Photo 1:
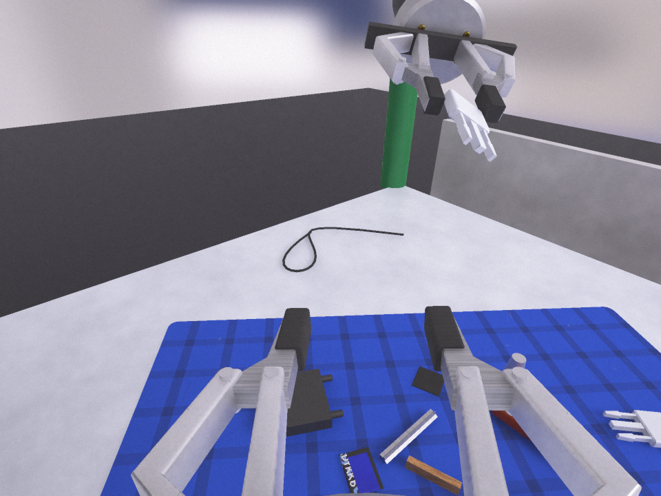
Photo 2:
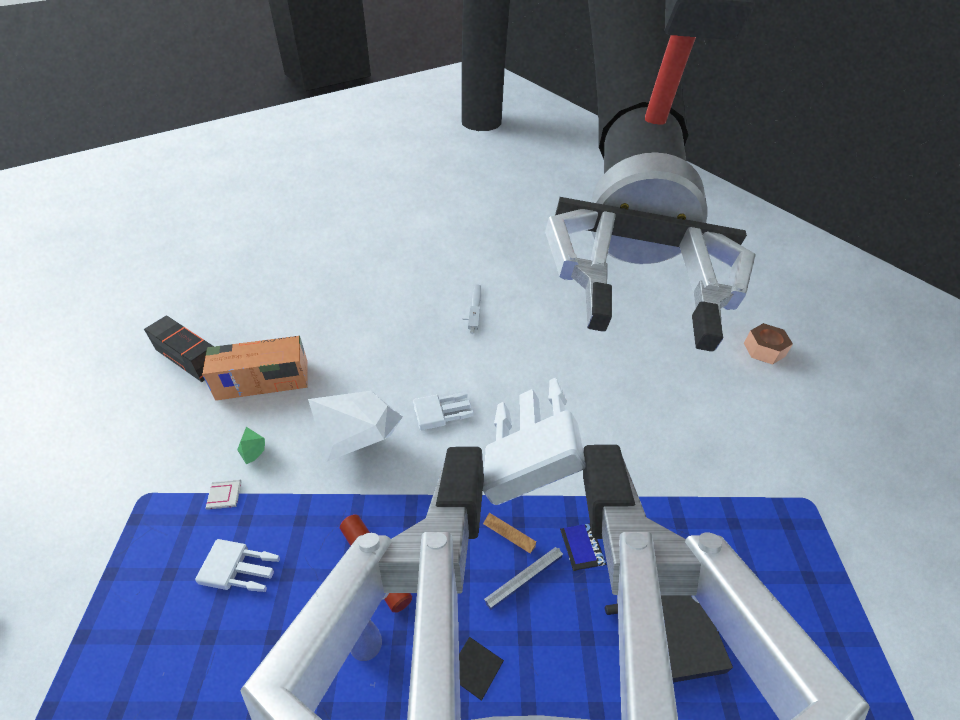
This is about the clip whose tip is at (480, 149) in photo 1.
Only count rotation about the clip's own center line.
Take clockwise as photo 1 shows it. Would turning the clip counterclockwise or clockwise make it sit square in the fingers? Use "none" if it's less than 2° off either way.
counterclockwise

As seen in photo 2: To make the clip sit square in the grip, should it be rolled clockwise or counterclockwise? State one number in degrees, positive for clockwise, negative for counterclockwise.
26
